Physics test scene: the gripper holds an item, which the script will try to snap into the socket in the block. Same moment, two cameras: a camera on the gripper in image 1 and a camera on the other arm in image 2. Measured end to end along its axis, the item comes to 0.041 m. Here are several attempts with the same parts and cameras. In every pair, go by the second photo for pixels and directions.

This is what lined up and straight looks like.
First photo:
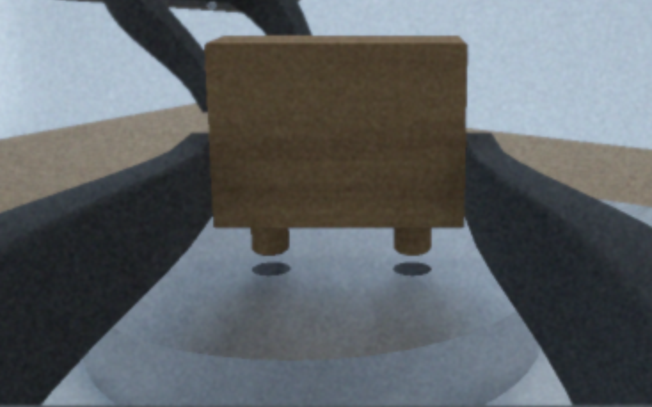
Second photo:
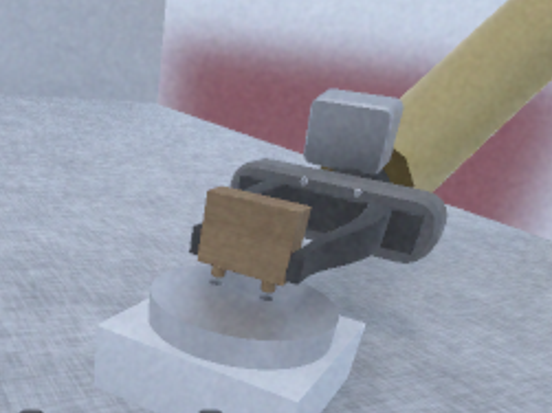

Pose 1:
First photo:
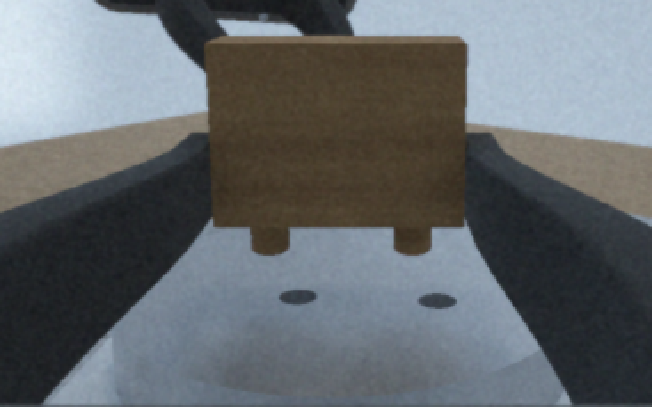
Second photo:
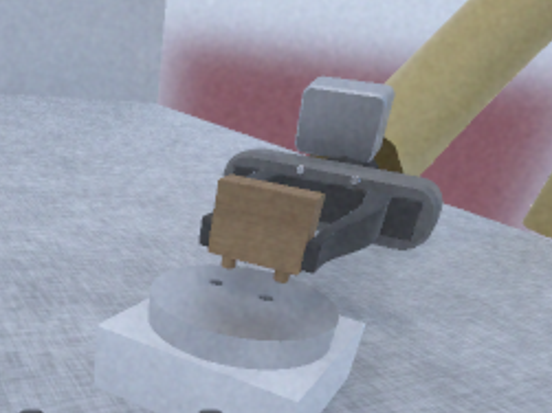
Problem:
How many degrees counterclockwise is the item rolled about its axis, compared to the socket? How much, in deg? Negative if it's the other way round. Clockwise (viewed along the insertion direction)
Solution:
+4
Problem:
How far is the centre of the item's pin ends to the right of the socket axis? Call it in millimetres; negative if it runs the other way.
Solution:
+4.7
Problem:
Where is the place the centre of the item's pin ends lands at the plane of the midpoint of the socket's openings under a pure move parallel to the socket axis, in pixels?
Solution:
[249, 292]
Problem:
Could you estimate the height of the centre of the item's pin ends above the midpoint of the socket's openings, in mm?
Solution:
9.9 mm

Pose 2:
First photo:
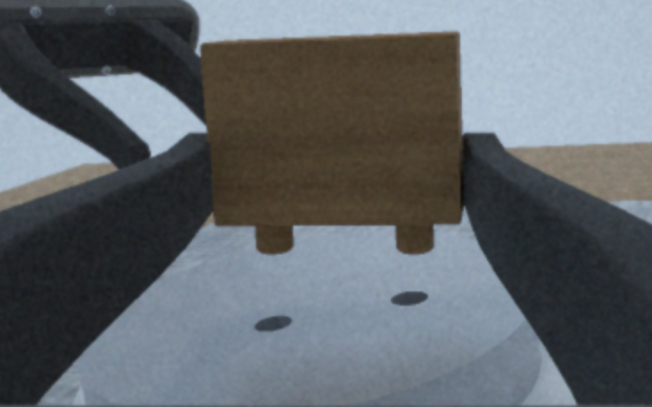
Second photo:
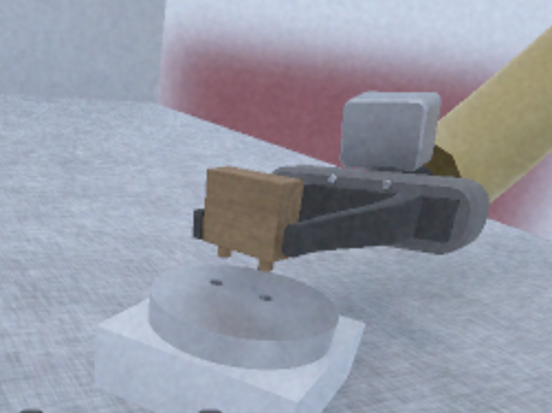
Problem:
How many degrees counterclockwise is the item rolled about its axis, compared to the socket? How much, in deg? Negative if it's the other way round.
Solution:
-18
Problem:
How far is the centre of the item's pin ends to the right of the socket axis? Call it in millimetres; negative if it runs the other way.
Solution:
-0.9
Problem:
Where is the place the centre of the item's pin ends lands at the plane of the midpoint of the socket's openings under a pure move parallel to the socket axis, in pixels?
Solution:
[239, 287]
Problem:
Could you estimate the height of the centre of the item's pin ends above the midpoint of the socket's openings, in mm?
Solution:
13.0 mm

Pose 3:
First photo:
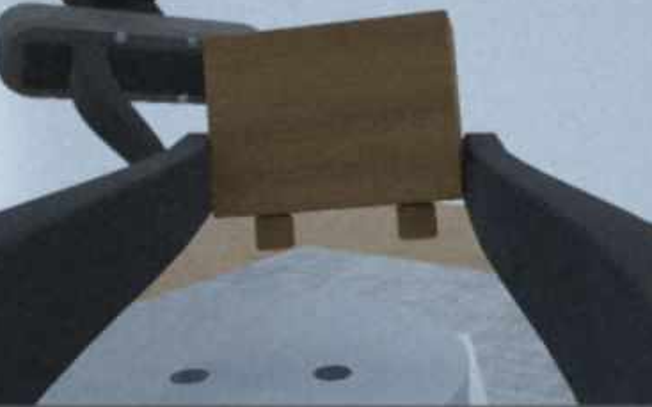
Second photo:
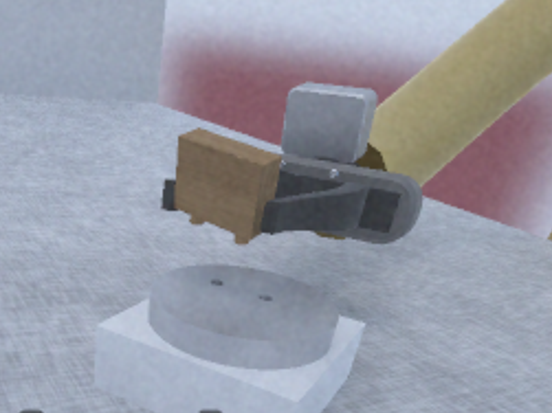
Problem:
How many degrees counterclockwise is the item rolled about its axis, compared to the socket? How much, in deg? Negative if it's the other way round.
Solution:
-9
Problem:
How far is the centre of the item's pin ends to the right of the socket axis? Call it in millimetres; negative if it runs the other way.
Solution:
-15.8
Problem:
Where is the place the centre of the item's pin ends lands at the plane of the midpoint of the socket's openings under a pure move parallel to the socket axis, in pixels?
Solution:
[210, 281]
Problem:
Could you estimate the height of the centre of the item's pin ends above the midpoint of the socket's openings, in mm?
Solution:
24.9 mm

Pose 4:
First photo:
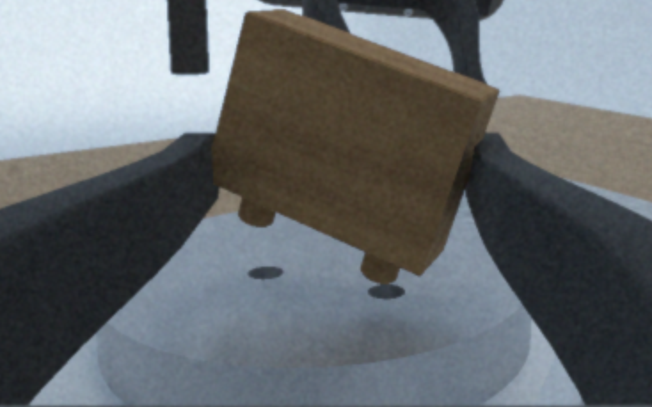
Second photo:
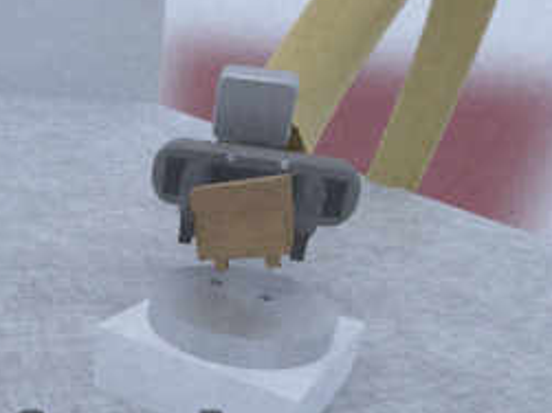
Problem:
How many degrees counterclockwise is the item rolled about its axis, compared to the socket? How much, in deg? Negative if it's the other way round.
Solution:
+2
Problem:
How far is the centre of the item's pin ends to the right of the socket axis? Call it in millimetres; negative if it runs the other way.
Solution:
+1.2
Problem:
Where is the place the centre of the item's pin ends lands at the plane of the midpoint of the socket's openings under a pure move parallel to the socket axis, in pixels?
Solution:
[243, 286]
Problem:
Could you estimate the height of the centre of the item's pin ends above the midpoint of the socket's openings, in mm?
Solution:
9.4 mm

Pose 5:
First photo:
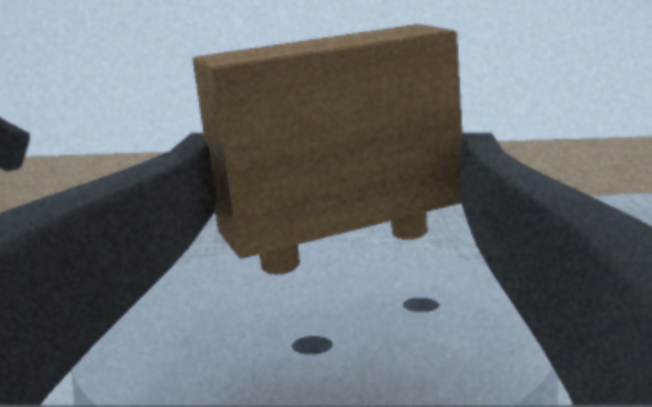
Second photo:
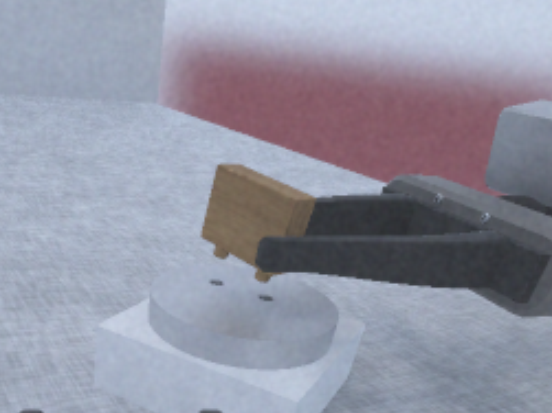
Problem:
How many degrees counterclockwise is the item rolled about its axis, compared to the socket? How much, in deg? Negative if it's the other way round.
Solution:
-16
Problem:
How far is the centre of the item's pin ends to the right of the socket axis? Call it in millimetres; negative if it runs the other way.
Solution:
-2.3
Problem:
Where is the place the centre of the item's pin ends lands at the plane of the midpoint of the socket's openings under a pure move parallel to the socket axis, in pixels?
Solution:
[235, 293]
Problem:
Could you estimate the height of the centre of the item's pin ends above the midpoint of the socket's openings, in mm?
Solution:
13.2 mm
